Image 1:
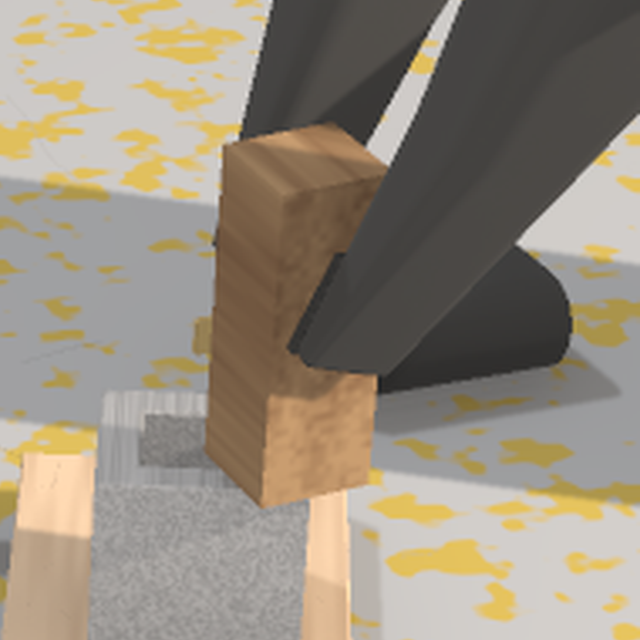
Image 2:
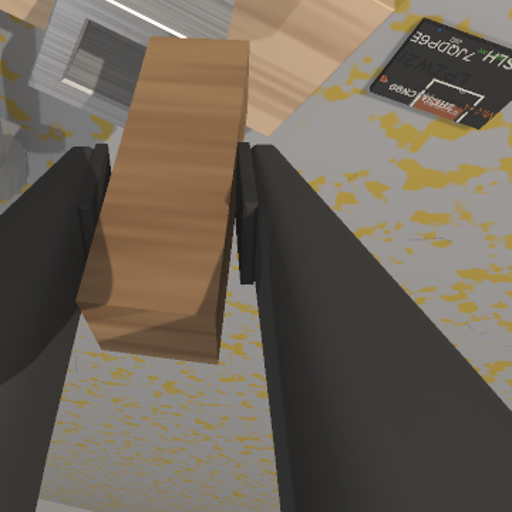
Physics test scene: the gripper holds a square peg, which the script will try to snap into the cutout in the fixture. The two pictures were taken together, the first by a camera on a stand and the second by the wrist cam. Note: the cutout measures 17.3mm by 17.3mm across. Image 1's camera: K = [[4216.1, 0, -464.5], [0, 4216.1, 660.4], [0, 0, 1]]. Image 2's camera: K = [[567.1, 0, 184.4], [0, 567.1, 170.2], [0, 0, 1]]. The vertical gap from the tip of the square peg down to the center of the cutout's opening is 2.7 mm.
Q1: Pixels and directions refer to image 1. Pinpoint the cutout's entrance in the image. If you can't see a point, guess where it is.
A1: (203, 439)
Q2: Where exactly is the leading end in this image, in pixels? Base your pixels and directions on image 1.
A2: (285, 468)
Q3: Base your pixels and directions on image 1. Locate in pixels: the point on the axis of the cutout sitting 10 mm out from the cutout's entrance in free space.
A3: (207, 377)
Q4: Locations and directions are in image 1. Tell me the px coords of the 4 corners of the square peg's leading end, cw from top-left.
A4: (204, 453), (309, 429), (368, 484), (261, 509)
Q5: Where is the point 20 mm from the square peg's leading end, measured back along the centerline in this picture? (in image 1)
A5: (294, 344)
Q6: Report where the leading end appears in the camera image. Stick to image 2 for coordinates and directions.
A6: (201, 75)
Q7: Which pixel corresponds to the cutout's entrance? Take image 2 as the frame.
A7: (117, 72)
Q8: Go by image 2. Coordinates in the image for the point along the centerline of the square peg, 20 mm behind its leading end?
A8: (184, 162)
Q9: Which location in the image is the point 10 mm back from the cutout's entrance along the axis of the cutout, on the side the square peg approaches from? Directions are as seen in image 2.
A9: (102, 109)
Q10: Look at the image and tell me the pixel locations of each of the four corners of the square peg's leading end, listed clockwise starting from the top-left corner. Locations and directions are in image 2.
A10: (150, 35), (249, 40), (247, 110), (160, 104)
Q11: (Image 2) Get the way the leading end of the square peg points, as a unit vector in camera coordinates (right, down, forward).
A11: [0.15, -0.80, 0.59]
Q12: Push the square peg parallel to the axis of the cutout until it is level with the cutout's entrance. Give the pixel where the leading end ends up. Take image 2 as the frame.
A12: (204, 65)
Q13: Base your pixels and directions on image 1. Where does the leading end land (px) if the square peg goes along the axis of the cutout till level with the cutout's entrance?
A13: (284, 485)
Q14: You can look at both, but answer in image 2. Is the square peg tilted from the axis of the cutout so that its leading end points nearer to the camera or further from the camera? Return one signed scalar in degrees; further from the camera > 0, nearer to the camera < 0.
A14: 0
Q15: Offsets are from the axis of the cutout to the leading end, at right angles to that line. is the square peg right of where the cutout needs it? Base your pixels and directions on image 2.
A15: yes
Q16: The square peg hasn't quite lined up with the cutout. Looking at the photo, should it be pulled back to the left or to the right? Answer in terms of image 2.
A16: It should be pulled back to the left.
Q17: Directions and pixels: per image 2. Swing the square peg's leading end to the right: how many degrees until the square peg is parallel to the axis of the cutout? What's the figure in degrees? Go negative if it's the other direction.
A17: 3
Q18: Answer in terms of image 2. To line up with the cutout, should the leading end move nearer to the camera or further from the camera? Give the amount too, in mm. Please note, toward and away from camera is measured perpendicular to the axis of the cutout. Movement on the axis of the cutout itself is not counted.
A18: 9.2 mm further
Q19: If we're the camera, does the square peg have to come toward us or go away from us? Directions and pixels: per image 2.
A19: away from us
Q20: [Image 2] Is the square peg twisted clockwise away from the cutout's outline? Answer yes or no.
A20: No
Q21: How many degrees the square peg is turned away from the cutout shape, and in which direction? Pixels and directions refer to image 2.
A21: 29° counterclockwise
